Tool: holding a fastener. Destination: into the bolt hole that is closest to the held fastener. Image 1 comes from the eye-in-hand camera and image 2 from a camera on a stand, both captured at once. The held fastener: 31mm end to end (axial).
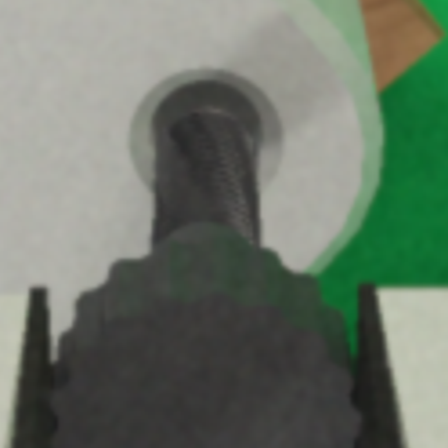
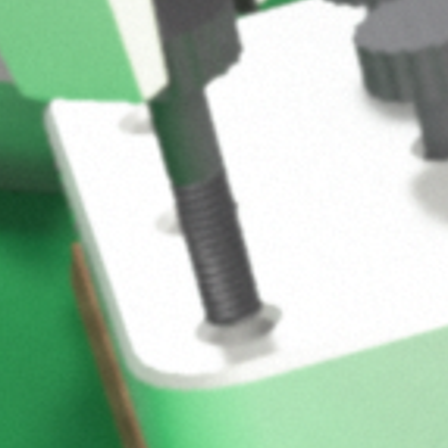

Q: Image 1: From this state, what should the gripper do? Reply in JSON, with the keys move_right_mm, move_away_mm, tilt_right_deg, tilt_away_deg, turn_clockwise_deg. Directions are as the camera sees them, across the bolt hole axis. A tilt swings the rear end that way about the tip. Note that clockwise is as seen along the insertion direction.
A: {"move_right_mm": 0.0, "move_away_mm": -0.2, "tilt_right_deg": 0, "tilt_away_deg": 0, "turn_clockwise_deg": 0}
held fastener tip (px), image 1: [206, 153]
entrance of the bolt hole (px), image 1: [206, 142]
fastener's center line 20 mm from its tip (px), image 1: [206, 319]
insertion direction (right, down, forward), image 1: [-0.06, -0.58, 0.81]
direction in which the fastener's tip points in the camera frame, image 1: [-0.06, -0.58, 0.81]
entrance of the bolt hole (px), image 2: [238, 323]
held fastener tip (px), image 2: [234, 313]
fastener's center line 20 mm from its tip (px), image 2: [183, 122]
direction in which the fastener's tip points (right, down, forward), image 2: [0.23, 0.85, 0.48]
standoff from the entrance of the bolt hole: 1.1 mm
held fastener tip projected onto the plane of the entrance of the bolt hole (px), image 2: [237, 323]
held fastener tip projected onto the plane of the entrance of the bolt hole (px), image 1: [206, 145]
